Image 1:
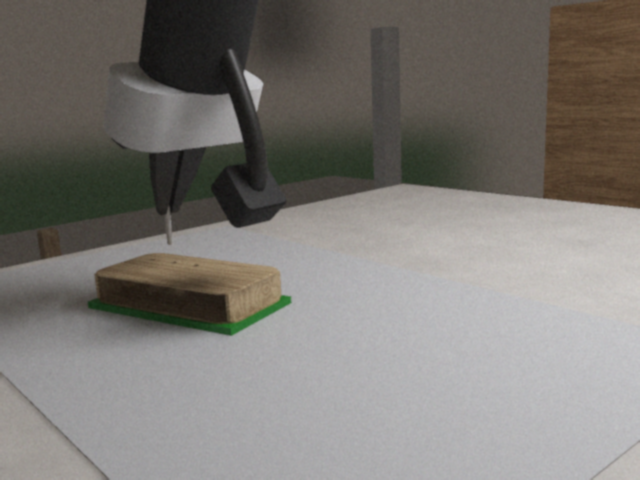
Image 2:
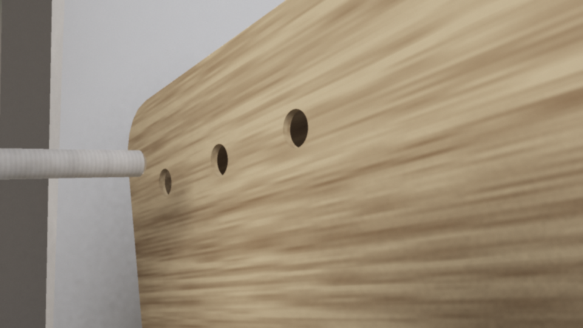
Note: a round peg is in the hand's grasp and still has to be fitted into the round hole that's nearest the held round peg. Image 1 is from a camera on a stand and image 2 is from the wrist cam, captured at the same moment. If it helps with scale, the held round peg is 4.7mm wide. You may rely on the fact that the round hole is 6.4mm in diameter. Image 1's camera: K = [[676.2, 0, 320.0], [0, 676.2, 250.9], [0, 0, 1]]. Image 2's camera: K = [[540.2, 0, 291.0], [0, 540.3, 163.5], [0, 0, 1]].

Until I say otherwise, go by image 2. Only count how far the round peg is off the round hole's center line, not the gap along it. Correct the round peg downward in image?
No
